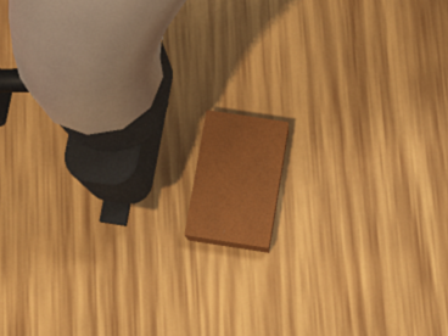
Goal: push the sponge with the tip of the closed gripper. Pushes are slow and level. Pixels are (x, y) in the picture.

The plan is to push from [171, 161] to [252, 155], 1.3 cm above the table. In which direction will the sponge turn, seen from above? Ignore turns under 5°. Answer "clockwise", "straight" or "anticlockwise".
clockwise
